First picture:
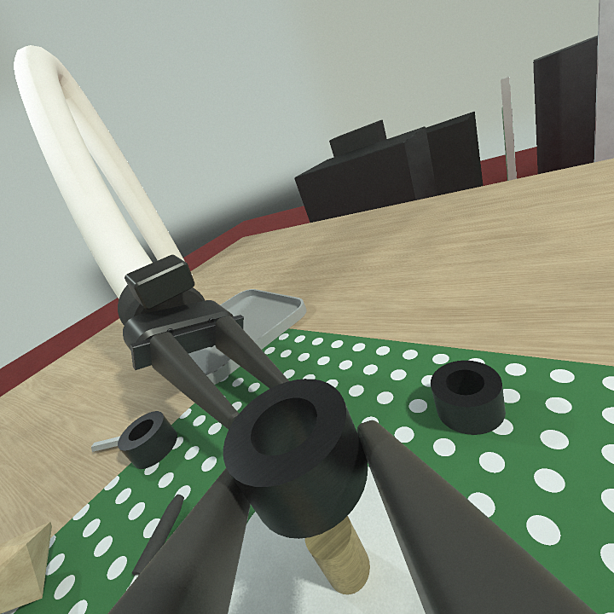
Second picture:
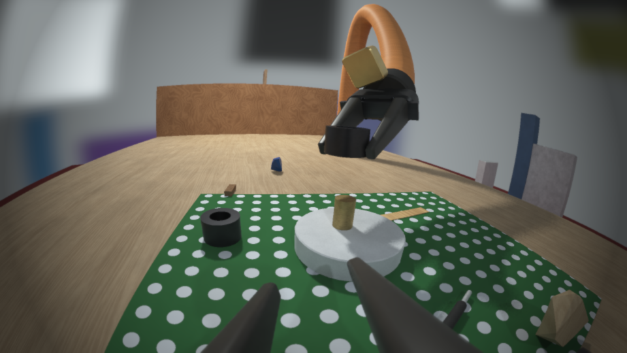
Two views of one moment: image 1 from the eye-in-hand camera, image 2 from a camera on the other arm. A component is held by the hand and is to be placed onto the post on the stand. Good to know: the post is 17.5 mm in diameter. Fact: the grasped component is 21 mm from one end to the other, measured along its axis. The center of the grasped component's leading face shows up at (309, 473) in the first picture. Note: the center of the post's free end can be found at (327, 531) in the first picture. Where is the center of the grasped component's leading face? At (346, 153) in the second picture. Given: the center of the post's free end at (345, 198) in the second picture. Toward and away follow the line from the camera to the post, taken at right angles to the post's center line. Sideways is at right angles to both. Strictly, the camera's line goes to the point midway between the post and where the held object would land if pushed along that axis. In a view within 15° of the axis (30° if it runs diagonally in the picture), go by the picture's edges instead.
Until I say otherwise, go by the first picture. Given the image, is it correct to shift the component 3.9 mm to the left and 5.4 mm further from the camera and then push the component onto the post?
Yes. It's already straight, so go ahead.

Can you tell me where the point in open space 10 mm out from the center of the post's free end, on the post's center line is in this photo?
(318, 515)

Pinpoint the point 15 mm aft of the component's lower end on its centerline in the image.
(291, 439)

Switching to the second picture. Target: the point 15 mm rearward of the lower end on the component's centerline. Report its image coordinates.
(347, 135)

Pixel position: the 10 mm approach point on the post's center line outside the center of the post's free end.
(346, 186)

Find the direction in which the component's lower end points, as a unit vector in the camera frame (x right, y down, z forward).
[-0.05, 0.96, 0.29]

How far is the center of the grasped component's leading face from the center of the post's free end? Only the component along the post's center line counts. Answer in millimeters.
35.5 mm

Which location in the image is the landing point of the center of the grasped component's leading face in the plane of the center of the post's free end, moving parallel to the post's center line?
(341, 195)

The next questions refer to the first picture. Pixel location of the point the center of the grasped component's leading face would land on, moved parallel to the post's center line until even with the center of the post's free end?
(344, 537)
